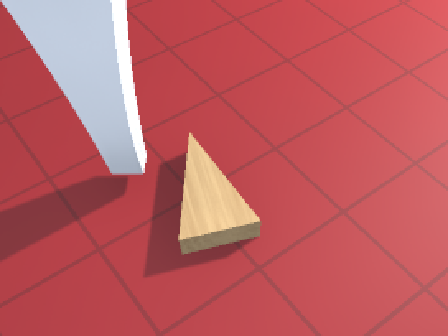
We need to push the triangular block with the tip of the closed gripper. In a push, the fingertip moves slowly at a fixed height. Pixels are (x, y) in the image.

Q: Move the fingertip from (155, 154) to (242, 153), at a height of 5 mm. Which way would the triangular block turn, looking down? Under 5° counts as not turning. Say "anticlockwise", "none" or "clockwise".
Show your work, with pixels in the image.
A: In the image, it goes mostly right.
The center of mass is at (210, 202).
The push's line passes above the center of mass.
Pushing right, above the center of mass, turns it clockwise.
Answer: clockwise
